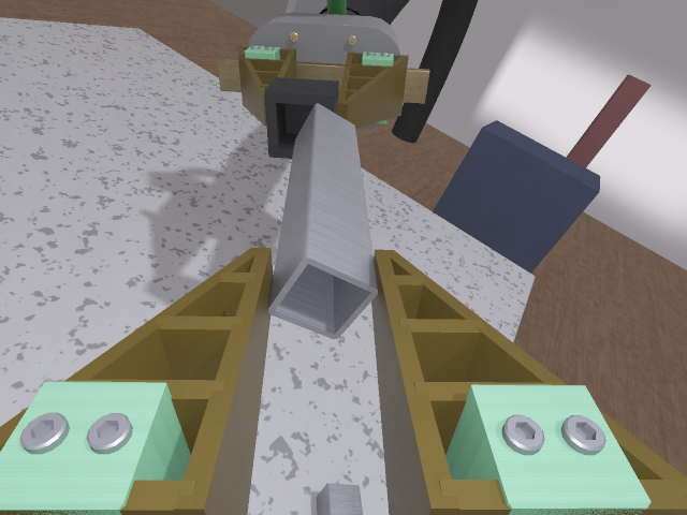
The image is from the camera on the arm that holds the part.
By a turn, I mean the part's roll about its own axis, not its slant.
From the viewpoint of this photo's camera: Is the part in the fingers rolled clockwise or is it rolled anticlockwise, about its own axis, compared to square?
Clockwise

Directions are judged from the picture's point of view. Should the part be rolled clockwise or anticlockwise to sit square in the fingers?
Anticlockwise

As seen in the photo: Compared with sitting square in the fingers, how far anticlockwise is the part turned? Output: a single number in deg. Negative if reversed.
-29

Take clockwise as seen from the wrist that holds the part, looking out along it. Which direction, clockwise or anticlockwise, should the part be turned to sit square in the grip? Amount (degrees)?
Anticlockwise, 29°
